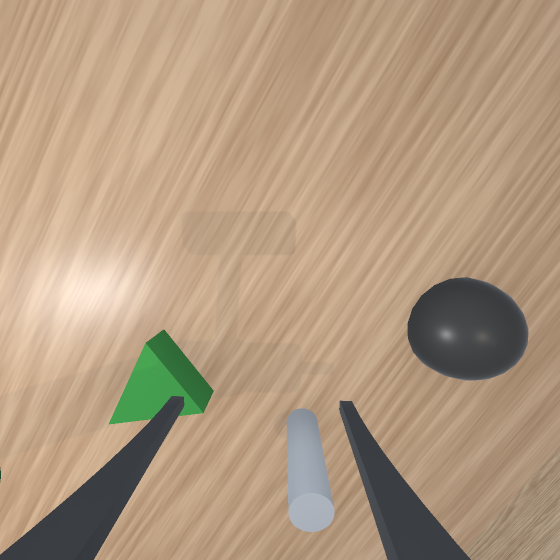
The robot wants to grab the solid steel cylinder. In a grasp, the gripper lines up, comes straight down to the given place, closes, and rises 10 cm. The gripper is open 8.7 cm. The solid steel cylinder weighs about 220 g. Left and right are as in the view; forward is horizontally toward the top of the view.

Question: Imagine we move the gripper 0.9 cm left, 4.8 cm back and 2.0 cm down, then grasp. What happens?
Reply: A finger hits the solid steel cylinder on the way in.
